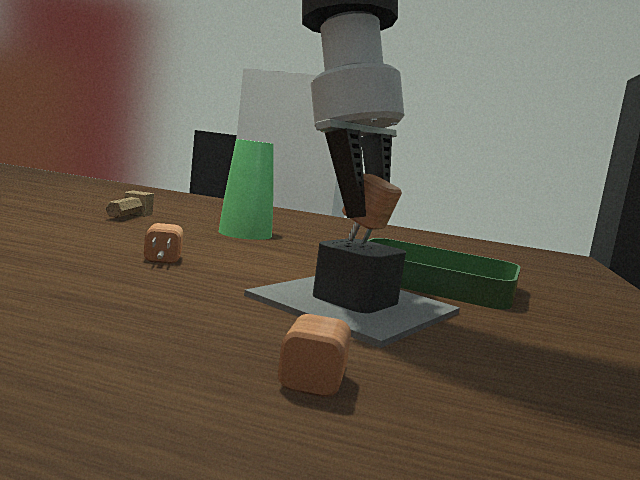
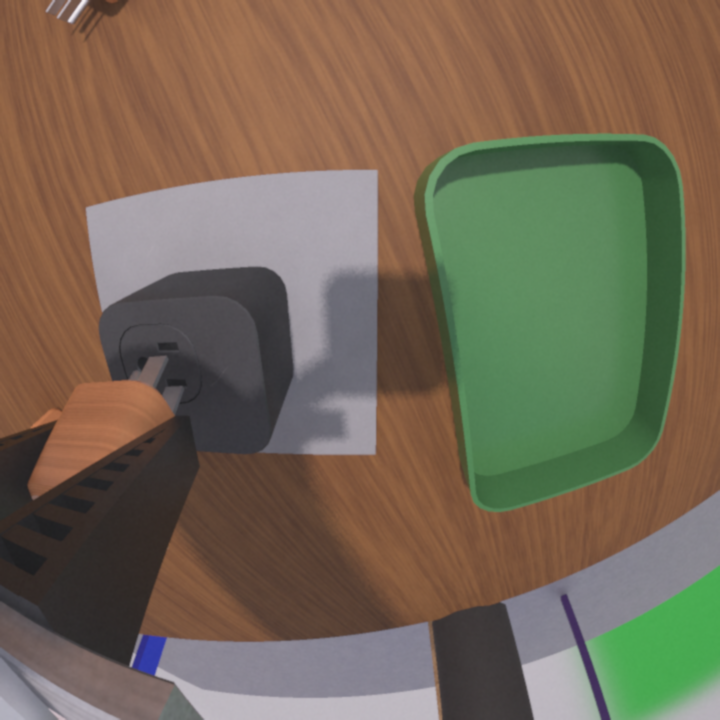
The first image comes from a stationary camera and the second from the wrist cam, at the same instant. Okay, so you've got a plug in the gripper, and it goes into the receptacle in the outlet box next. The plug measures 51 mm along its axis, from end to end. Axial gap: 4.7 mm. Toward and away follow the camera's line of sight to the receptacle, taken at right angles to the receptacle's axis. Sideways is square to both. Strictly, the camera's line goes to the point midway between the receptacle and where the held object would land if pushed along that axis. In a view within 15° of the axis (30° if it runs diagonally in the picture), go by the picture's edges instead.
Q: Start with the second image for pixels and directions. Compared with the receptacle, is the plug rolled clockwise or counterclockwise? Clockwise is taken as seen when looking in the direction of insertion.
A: Counterclockwise
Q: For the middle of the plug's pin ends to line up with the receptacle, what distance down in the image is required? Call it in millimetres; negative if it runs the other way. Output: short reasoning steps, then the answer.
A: Tip at [154, 373], receptacle at [158, 365]
Gap along the axis ≈ 4.7 mm
Pushed straight in, it lands at [160, 367]
Its miss has a component of 2.7 px down in the image
Scale that way ≈ 3.07 px/mm
Offset = 2.7 / 3.07 = 0.9 mm
Final answer: -0.9
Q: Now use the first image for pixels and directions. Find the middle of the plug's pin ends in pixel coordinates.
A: [354, 239]
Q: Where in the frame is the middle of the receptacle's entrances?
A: [352, 245]
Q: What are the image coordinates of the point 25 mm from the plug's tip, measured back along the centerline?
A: [366, 212]
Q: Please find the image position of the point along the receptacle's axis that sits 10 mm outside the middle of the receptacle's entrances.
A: [353, 233]
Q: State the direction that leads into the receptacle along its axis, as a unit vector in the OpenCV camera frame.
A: [-0.12, 0.98, 0.17]
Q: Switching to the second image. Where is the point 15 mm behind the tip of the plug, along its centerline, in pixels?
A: [137, 411]
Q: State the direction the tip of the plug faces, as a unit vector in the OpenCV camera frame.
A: [-0.05, -0.67, 0.74]
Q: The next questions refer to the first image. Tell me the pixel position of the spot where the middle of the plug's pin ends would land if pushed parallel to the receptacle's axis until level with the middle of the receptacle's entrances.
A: [353, 245]
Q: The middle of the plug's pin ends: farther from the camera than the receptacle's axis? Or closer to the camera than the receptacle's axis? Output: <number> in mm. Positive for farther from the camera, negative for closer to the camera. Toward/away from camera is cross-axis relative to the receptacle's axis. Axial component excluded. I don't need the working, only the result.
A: 0.5
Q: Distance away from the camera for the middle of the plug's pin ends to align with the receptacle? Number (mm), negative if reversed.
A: -0.5
